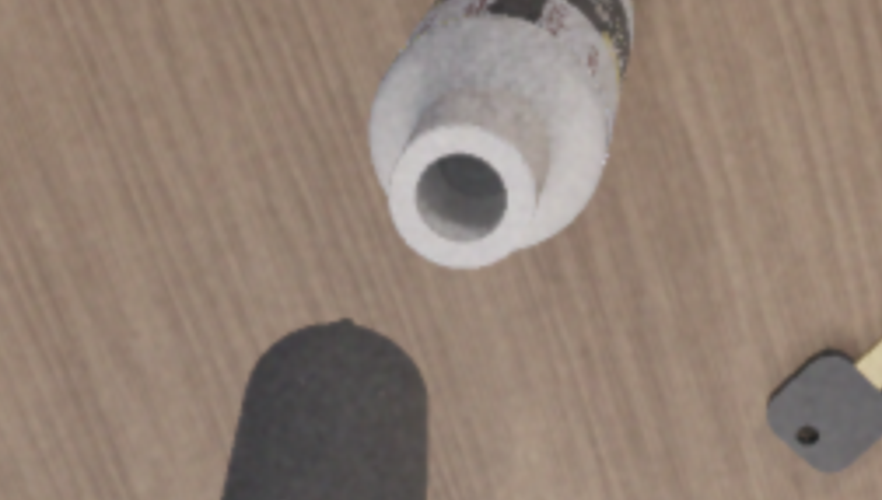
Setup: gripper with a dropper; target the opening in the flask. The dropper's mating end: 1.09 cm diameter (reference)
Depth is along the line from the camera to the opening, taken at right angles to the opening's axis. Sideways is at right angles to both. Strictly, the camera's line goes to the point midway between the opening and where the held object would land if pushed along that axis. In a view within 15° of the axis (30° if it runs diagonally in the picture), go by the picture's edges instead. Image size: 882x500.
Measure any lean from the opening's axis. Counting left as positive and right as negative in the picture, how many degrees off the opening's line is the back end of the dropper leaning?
-8°
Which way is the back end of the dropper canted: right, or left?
It's canted right.
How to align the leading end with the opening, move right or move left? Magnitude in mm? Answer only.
right, 5.3 mm
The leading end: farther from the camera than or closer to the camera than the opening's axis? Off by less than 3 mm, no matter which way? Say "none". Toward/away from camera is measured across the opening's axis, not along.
farther
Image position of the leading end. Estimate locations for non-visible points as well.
(346, 327)
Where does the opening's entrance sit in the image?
(461, 198)
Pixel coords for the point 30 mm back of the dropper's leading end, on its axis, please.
(330, 457)
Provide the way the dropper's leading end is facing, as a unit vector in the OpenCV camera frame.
[0.00, -0.41, 0.91]
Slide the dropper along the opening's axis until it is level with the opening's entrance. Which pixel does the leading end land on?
(404, 214)
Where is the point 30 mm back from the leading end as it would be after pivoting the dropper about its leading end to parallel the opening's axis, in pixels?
(285, 445)
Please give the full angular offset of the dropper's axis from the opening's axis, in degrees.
8°
